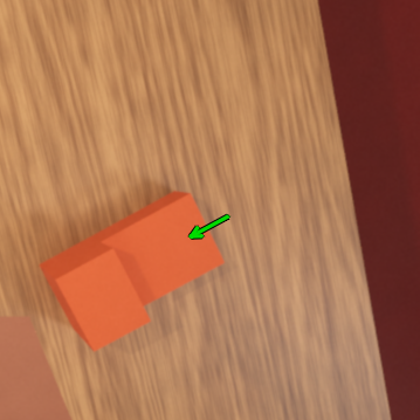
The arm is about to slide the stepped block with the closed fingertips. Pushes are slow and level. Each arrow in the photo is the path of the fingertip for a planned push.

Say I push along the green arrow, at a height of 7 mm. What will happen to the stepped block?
It slides along with almost no turn.
